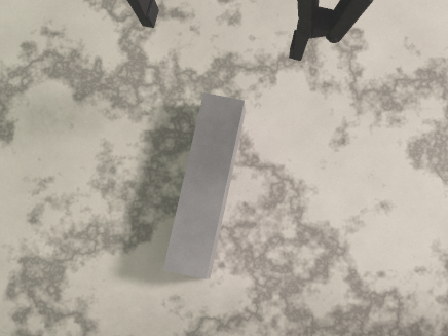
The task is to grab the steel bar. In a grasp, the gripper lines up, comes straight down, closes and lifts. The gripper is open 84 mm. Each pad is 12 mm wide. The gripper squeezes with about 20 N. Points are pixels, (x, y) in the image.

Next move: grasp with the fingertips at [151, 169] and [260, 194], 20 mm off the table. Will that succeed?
Yes
